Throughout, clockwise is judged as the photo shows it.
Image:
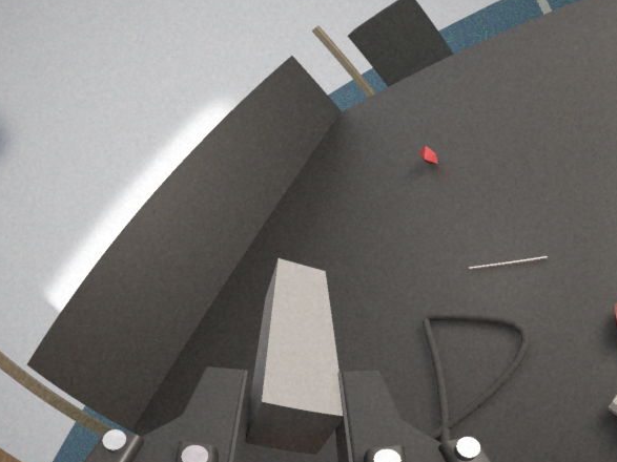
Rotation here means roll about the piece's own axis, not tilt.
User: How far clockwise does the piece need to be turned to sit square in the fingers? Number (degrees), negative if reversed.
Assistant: -16
